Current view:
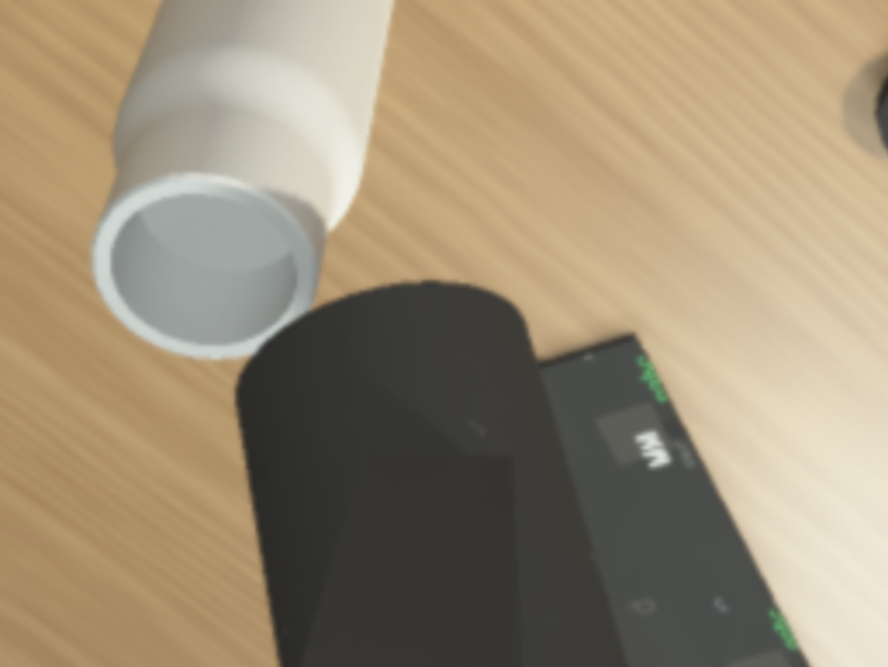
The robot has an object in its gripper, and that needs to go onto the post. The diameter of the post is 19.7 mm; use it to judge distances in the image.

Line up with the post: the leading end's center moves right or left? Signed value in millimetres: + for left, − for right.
+16
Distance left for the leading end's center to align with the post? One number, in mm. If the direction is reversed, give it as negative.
+16
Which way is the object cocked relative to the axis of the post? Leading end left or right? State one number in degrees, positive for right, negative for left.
-20.6
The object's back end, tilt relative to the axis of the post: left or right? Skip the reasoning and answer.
Right
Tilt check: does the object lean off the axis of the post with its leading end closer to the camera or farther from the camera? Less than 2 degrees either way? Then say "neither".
Closer
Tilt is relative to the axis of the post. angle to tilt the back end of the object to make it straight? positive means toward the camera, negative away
+15.5°
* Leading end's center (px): [382, 365]
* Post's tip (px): [203, 271]
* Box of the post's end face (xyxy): [89, 176, 317, 361]
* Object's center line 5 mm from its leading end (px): [395, 421]
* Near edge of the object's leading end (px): [421, 278]
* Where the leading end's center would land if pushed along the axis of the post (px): [392, 298]
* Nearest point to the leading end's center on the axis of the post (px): [184, 336]
